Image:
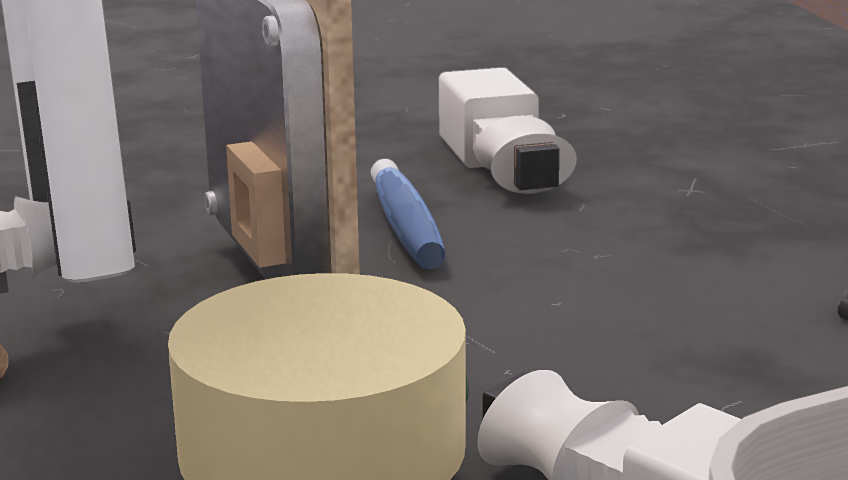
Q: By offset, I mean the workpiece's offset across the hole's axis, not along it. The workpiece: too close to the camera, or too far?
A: Too far
